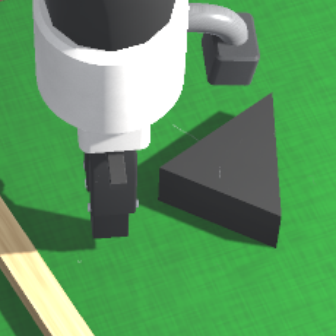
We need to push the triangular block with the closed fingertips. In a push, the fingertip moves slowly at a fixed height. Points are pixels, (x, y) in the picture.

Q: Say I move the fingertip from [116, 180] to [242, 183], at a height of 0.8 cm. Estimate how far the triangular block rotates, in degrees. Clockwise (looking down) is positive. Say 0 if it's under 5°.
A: -23
